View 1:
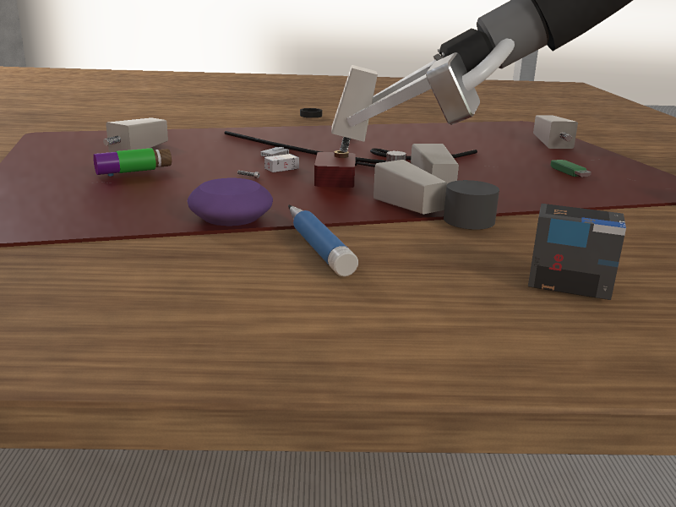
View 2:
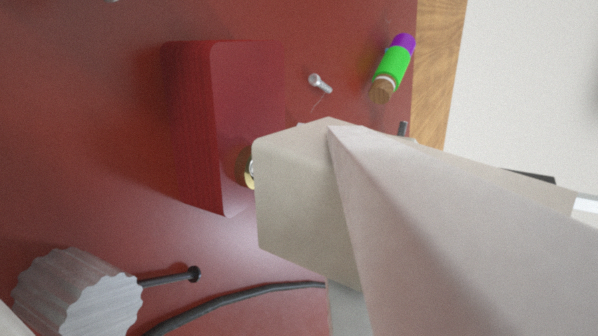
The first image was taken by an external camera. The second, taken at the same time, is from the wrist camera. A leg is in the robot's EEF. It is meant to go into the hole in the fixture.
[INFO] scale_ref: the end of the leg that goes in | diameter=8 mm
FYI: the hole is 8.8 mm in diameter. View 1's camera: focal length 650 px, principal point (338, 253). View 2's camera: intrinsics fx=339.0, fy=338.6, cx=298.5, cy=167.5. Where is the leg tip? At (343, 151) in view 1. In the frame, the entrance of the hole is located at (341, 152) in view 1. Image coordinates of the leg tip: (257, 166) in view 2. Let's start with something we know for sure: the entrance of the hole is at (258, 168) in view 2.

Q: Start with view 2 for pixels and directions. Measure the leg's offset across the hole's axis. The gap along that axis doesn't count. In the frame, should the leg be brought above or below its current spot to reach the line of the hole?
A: Below

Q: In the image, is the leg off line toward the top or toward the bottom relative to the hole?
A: Toward the top

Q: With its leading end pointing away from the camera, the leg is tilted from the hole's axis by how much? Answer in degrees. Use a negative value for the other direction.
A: 11

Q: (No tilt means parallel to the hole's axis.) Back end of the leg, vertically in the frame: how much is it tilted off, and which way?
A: 5°, down

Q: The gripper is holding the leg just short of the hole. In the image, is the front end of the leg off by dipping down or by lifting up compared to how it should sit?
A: up

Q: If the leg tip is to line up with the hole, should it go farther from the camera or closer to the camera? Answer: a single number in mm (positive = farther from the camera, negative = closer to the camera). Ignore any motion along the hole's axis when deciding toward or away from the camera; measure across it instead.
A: 2.5

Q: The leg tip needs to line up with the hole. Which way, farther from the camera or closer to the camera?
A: farther

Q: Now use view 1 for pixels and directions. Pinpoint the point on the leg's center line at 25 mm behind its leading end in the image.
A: (349, 126)

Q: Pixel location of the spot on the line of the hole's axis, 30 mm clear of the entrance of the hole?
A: (342, 121)

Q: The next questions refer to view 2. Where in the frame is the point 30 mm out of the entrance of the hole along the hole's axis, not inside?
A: (340, 187)

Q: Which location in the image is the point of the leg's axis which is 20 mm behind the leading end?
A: (303, 182)

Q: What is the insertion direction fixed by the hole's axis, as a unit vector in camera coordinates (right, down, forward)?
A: [-0.87, -0.19, 0.46]

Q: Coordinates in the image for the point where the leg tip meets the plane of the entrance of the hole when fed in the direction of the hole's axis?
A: (254, 165)

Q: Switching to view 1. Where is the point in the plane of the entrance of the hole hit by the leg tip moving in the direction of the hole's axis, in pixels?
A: (343, 152)

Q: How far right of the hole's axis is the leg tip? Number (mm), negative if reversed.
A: 1.9

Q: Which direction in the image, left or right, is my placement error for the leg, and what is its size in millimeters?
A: Right, 1.9 mm

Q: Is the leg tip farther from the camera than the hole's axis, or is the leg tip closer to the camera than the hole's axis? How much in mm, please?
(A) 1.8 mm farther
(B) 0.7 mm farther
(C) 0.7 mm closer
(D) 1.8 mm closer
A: D

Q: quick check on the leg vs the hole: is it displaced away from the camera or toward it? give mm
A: toward the camera, 1.8 mm
